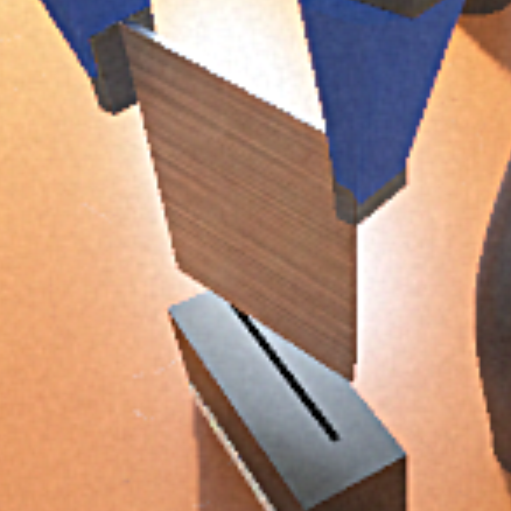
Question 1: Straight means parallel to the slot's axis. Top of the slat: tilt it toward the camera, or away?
Away
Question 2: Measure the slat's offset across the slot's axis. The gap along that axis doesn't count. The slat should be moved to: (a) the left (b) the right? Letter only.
b
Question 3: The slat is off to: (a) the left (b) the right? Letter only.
a
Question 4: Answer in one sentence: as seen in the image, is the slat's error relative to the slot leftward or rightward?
Its error is leftward.
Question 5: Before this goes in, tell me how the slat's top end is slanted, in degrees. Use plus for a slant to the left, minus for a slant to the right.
-2.2°
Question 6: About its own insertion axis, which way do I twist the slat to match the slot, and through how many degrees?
Clockwise, through 19.9 degrees.
